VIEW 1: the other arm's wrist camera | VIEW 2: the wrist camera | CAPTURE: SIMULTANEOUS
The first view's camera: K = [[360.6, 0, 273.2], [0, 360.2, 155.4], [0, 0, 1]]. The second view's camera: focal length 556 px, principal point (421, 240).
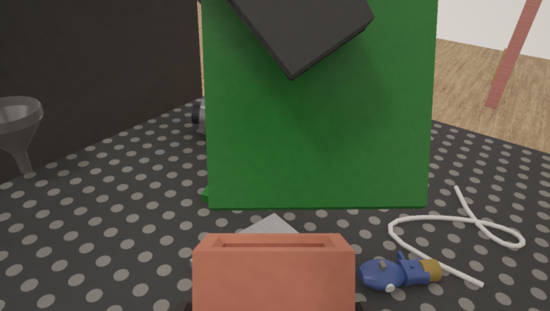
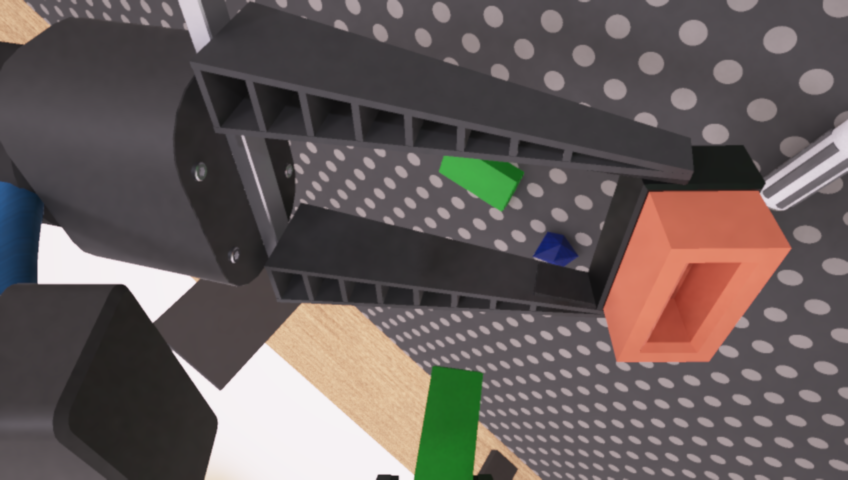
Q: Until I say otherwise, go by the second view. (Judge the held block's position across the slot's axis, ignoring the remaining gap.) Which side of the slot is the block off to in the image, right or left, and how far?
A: Left, 57.2 mm

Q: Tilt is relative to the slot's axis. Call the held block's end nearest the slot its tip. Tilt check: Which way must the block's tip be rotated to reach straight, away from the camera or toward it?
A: The tip must be rotated 3° toward the camera.

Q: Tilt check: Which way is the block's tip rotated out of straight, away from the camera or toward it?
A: The tip is rotated 3° away from the camera.

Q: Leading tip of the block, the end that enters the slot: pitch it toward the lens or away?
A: Toward the lens

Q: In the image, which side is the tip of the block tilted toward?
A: Right
